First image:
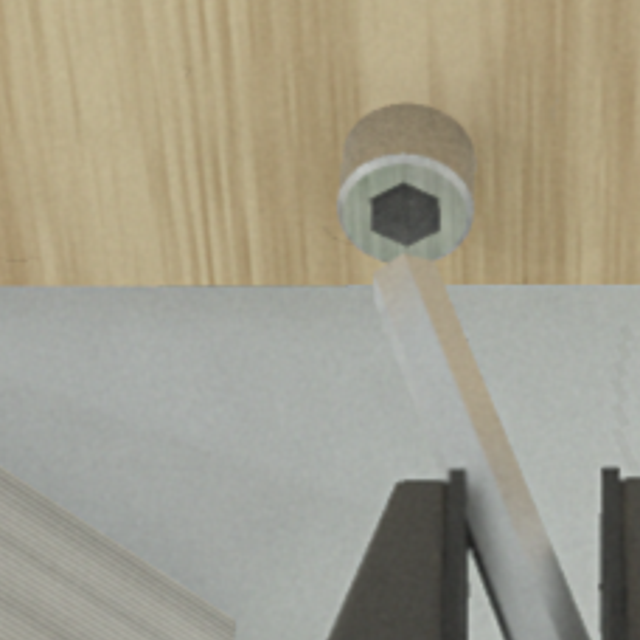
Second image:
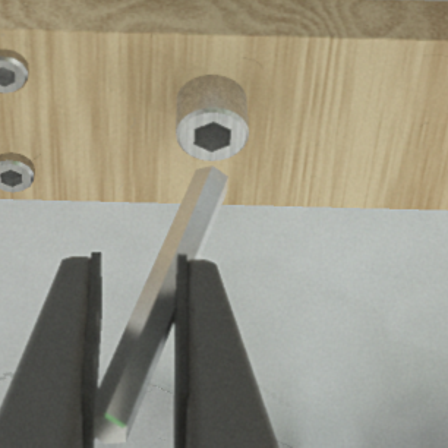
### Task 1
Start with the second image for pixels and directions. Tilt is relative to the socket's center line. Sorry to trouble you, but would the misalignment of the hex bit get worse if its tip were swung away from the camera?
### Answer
Yes
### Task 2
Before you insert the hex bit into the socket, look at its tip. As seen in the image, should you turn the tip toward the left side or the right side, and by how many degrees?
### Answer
The left side, 16 degrees
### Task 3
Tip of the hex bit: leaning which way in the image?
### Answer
Right
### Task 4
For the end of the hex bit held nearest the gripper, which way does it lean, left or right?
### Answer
left
